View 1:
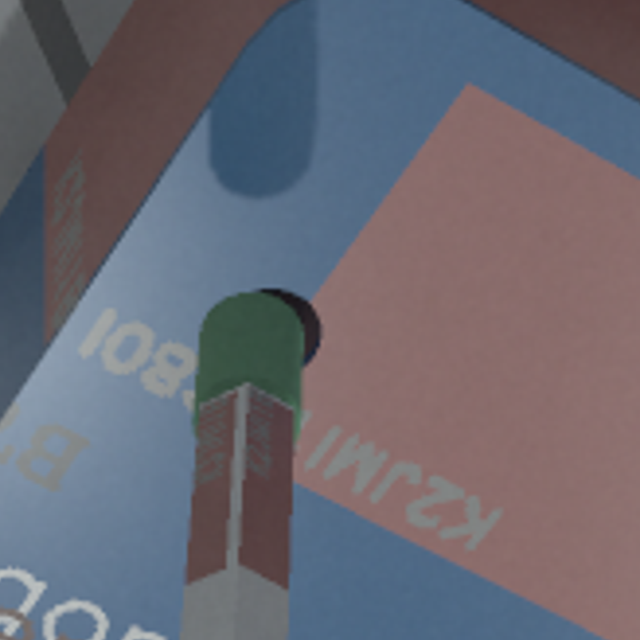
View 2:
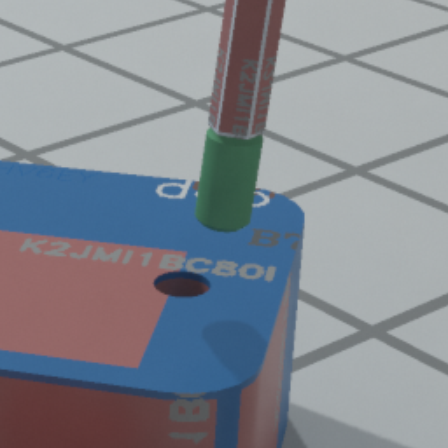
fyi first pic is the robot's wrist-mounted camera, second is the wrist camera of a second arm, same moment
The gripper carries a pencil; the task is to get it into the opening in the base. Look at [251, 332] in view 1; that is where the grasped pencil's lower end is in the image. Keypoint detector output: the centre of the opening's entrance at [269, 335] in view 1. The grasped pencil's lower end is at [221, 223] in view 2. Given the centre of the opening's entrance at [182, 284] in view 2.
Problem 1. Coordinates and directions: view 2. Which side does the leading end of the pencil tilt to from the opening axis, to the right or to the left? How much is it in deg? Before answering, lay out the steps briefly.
Leading end at [221, 223]
30 mm back along its center line: [251, 23]
If it were straight, that would be at [233, 23]
The difference has a component of 18.5 px to the right
At about 7.51 px/mm, that's 18.5 / 7.51 = 2.5 mm
Its tail end leans asin(2.5 / 30) = 5° that way, so its leading end points to the left
Answer: left, 5°

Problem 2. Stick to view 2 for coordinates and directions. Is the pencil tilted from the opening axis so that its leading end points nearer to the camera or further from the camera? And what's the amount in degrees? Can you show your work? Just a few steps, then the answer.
If it were straight, the pencil would be seen about 65° from end-on
It's seen about 66° from end-on
Its tail end leans 66 - 65 = 1° further from the camera, so its leading end points nearer to the camera
Answer: nearer, 1°

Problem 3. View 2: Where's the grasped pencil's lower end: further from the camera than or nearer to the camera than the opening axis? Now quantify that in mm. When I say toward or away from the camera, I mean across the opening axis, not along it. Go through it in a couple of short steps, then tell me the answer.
View 2: leading end at [221, 223], opening at [182, 284]
View 1: leading end at [251, 332], opening at [269, 335]
Let g be the gap along the axis, d the offset away from view 2's camera, and s the offset to the right in view 2
s ≈ 5.3 mm
In view 2 it looks 9.0 mm out along the axis: 0.89 g + 0.46 d - 0.01 s = 9.0
In view 1 it looks -1.3 mm across the axis (right is positive): -0.5 d - 0.87 s = -1.3
Solving: g = 13.6 mm, d = -6.6 mm
Answer: nearer, 6.6 mm
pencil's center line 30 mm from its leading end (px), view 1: [239, 545]
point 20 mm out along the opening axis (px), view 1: [284, 466]
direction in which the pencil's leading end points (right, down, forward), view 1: [0.09, -0.61, 0.78]
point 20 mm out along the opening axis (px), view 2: [187, 162]
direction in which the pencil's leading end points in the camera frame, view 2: [-0.06, 0.88, 0.47]
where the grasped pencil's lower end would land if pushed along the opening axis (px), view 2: [216, 306]
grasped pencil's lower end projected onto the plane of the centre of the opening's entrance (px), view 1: [242, 247]

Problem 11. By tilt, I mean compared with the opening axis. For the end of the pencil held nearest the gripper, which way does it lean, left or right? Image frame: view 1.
left
